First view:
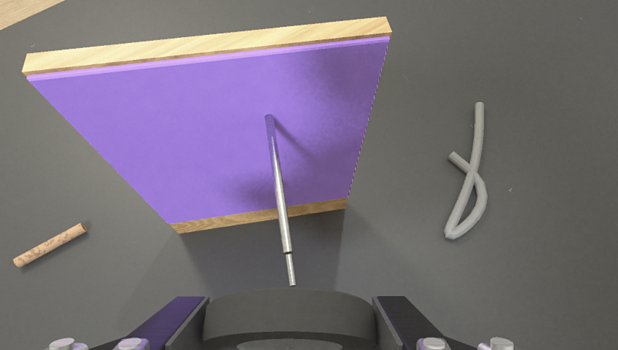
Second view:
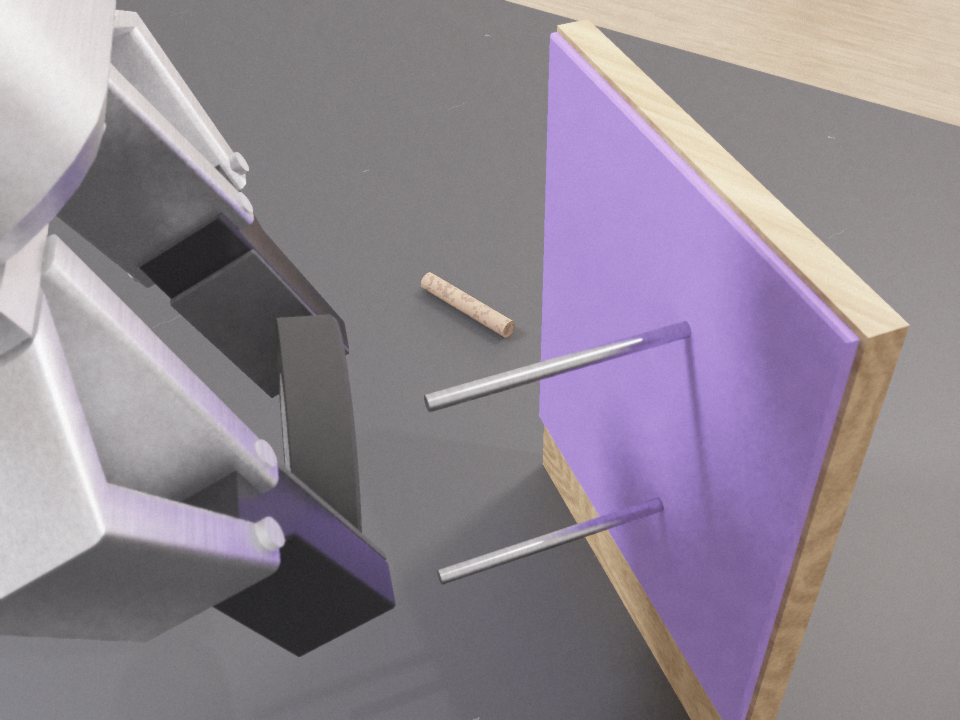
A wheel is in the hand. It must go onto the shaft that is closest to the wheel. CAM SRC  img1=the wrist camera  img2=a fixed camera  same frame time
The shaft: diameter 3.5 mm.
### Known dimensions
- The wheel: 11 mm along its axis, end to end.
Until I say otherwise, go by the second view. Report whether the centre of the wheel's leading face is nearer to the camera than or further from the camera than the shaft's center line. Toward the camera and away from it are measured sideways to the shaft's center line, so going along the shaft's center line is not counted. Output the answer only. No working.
Further
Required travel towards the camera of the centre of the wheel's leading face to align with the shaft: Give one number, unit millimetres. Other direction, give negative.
8
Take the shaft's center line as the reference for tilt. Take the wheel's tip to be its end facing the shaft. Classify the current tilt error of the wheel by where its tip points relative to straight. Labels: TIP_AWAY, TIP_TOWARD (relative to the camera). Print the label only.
TIP_TOWARD
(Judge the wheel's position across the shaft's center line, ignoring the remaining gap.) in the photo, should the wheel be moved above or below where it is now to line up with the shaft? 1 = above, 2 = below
1
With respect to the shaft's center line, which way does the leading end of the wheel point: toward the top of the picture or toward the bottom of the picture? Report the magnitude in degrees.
Down, 11.0°
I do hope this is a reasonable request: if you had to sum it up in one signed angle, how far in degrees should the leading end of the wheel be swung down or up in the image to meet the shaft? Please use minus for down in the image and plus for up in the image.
+11.0°
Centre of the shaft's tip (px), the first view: (288, 252)
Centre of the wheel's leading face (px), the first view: (290, 310)
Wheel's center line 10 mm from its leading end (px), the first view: (290, 343)
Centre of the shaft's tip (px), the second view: (427, 403)
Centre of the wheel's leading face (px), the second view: (345, 452)
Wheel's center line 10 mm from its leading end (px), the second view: (293, 457)
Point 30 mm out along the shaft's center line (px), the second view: (274, 447)
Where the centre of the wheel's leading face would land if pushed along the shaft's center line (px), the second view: (426, 428)
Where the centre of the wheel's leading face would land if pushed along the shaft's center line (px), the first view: (284, 260)
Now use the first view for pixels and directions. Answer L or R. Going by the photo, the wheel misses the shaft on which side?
L
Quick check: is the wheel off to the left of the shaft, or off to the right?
It's off to the left.
